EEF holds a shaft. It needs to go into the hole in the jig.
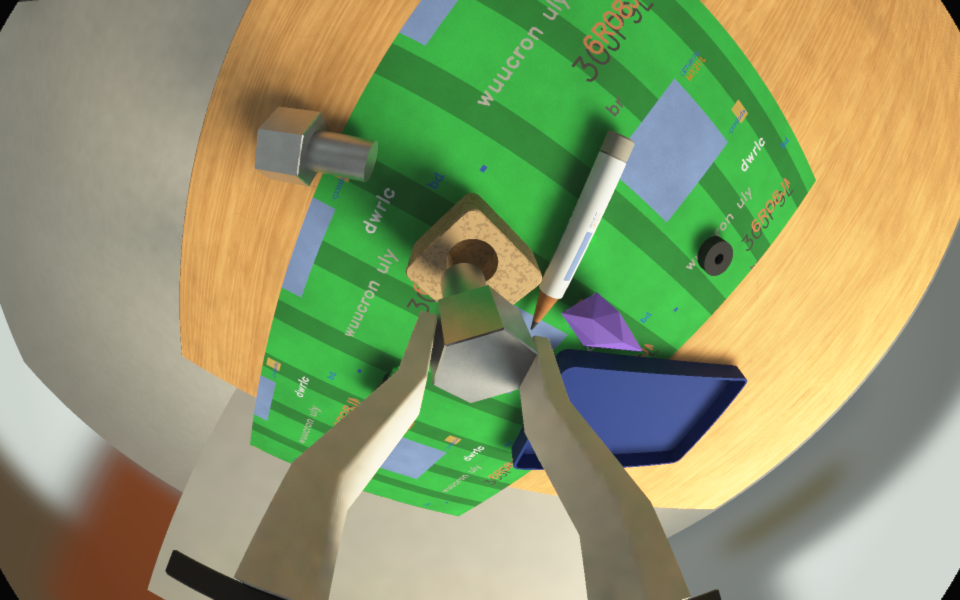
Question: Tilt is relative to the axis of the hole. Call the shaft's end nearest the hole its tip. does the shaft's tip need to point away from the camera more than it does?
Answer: yes
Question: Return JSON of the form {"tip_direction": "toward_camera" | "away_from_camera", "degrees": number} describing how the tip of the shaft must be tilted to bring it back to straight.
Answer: {"tip_direction": "away_from_camera", "degrees": 4.2}
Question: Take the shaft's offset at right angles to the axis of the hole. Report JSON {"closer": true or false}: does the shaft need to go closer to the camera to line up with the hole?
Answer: {"closer": true}
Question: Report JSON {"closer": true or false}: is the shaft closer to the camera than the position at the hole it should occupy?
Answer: {"closer": false}
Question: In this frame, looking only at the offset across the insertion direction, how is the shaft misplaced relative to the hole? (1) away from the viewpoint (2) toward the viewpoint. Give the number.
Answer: 1
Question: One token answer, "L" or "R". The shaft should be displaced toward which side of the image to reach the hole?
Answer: R
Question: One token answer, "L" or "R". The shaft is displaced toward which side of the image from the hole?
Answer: L
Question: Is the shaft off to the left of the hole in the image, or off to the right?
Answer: It's off to the left.
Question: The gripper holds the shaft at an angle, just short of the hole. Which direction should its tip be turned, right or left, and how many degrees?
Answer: Right, 8.5 degrees
